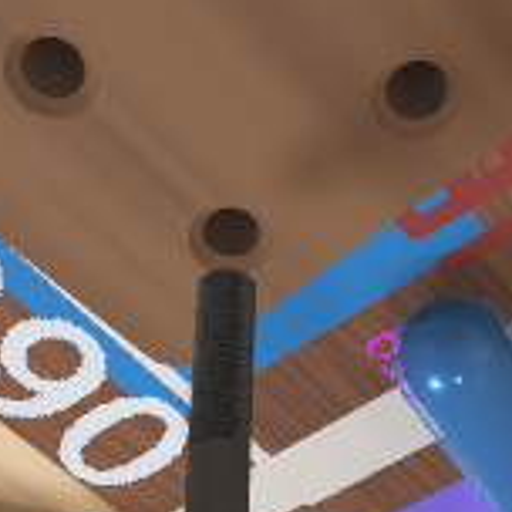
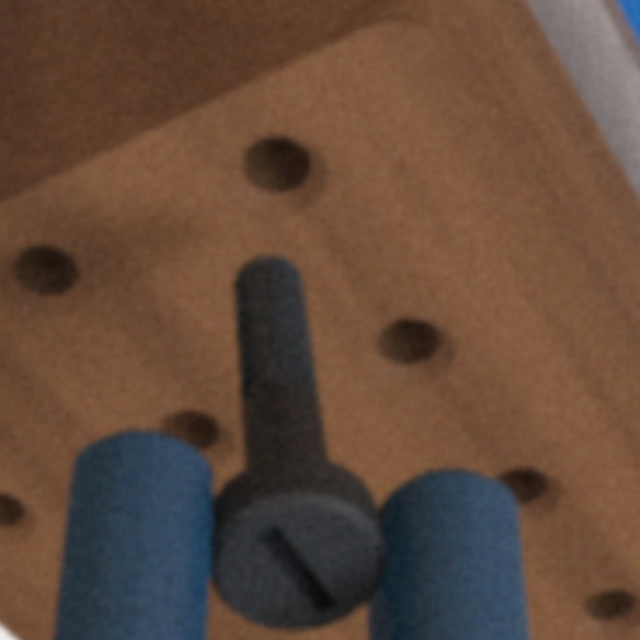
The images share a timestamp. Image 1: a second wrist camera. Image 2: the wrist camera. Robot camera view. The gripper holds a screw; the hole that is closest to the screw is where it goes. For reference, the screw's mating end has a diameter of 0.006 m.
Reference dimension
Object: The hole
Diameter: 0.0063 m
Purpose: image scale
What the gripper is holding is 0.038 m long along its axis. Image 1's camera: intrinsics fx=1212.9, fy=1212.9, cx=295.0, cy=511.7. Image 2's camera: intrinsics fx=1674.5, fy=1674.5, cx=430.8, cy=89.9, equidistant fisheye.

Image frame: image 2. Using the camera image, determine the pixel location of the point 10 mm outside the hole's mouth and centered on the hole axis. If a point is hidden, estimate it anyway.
[276, 249]
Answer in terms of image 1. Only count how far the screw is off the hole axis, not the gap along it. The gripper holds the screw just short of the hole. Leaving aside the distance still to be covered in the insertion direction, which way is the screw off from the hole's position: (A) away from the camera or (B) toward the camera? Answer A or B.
B
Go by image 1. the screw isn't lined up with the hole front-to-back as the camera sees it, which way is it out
forward, toward the camera
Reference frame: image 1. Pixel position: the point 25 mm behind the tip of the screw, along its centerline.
[216, 505]
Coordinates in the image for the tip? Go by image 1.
[227, 286]
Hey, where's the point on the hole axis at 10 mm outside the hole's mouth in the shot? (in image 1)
[227, 297]
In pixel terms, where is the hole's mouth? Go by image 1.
[230, 240]
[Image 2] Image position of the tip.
[268, 284]
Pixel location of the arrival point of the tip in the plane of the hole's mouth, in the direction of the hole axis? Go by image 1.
[231, 219]
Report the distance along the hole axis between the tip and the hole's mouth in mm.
11 mm
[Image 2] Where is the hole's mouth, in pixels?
[276, 175]
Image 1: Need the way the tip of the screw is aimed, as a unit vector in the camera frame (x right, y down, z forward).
[0.01, -0.88, 0.48]
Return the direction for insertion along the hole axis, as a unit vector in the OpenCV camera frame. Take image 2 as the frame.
[-0.07, -0.58, 0.81]
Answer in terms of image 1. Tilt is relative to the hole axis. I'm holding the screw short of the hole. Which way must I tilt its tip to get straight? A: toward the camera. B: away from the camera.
B
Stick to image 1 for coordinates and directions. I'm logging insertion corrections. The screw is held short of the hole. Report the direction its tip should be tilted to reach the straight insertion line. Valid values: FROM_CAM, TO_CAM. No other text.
FROM_CAM
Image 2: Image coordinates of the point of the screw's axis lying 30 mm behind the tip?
[290, 495]
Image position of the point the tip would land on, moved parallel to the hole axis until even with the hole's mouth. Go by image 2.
[269, 197]
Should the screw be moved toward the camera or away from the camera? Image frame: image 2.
toward the camera
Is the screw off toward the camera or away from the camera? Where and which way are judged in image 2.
away from the camera
